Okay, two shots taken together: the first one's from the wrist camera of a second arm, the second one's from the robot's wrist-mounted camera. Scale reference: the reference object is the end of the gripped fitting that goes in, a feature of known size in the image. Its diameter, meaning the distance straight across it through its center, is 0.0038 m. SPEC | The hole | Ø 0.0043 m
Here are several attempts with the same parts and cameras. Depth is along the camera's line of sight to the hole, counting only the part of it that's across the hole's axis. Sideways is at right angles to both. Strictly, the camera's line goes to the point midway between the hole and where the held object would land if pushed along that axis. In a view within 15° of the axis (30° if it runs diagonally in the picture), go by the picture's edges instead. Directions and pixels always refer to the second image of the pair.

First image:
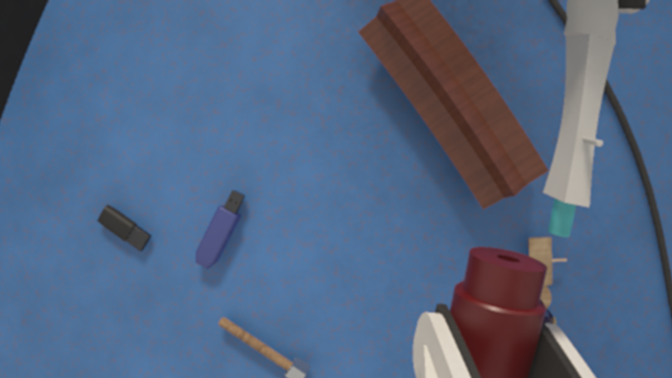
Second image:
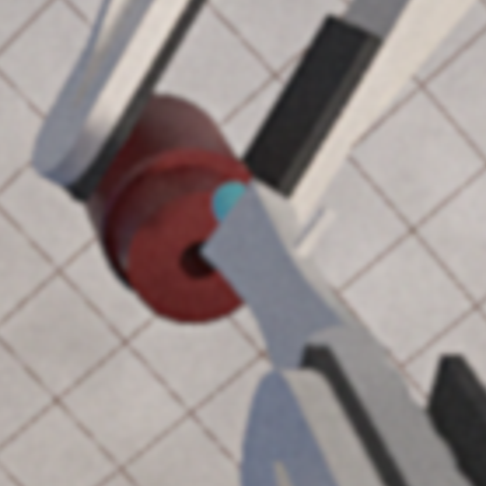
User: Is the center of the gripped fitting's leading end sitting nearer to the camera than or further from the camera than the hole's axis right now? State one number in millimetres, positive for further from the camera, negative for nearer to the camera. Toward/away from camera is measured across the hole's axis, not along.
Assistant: -7.8
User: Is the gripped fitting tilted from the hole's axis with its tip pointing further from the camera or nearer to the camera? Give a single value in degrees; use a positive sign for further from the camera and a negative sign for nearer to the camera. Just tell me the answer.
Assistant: 0.8
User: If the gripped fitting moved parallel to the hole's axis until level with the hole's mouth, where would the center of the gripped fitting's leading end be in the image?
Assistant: (213, 170)

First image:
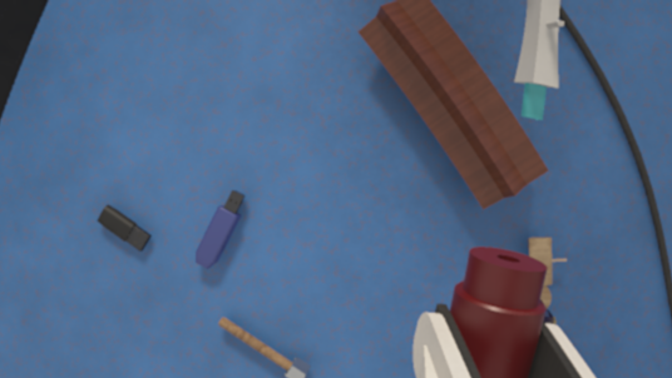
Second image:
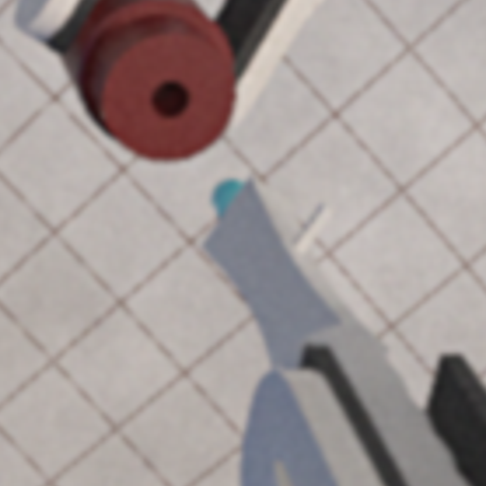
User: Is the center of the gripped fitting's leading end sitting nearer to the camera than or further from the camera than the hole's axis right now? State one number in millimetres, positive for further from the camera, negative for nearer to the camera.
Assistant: 0.0
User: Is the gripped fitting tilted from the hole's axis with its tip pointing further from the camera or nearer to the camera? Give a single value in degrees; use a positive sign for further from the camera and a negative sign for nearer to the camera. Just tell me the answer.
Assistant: 0.0
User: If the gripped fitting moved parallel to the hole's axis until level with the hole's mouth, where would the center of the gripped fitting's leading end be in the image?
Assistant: (170, 99)

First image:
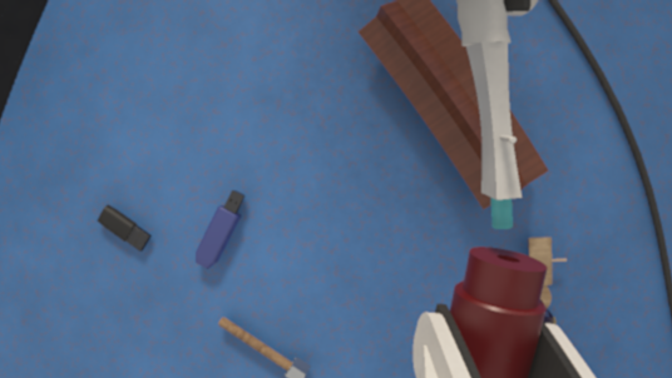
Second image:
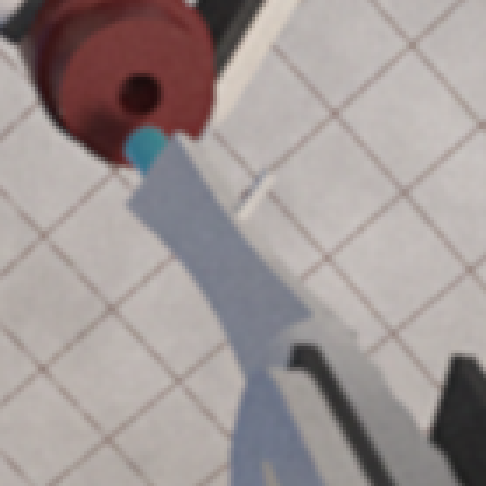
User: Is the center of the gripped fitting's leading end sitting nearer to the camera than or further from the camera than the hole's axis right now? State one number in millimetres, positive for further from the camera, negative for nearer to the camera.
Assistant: 2.3
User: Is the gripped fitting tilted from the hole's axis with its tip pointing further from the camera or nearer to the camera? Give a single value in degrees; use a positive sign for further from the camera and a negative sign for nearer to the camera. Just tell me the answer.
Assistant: -12.1
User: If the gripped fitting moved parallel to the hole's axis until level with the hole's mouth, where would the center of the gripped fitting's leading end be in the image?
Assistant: (133, 125)
